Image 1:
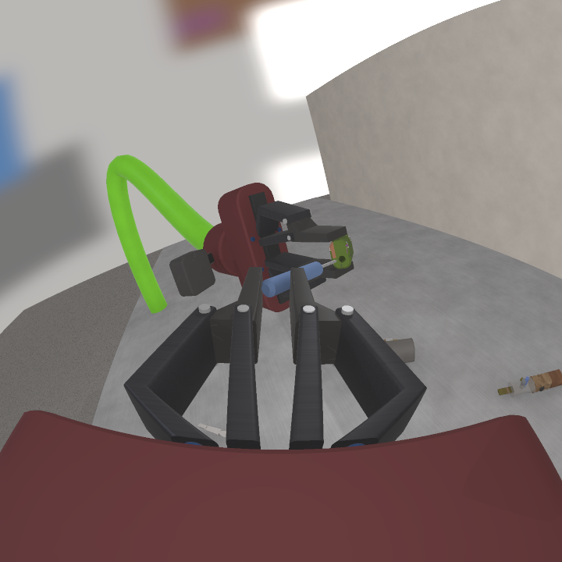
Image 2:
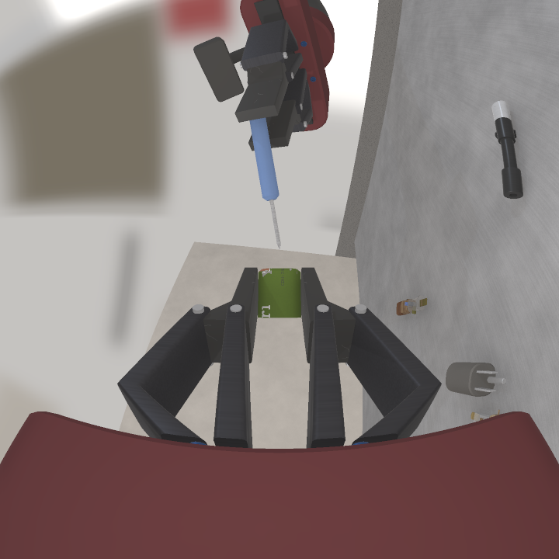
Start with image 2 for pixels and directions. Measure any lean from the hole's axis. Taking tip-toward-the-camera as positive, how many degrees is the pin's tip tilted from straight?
-17 degrees
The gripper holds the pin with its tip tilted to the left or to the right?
The tip is tilted to the right.
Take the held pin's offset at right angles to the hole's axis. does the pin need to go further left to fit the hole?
no
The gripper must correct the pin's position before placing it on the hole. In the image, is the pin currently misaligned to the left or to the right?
To the left
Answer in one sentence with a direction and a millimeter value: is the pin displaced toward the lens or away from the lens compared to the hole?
It is displaced 2 mm toward the lens.
